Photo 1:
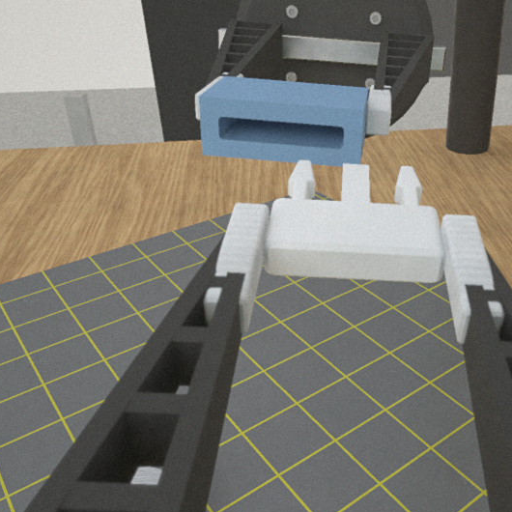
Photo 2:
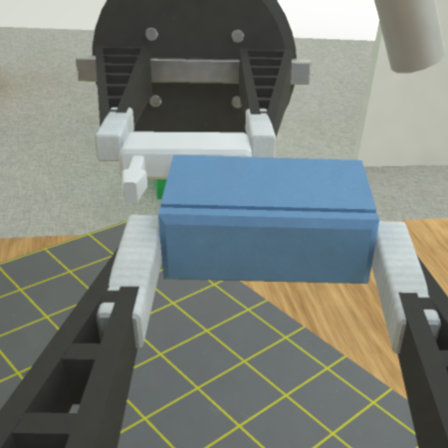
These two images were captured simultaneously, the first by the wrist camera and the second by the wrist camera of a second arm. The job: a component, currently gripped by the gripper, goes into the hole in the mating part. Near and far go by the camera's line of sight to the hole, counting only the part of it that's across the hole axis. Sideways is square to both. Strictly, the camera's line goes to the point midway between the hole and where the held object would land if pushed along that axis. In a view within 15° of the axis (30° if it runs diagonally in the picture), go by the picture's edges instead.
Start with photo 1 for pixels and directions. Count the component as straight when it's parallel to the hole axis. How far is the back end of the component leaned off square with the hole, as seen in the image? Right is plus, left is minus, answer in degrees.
6°
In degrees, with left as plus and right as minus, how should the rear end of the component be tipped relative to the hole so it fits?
+6°
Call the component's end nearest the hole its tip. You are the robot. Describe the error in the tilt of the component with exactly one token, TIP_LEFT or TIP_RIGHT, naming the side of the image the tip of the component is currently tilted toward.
TIP_LEFT
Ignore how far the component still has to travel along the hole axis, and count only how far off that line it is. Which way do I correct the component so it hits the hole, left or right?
left
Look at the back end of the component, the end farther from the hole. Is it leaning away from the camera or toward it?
Away
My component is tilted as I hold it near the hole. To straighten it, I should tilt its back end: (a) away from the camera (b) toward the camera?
b
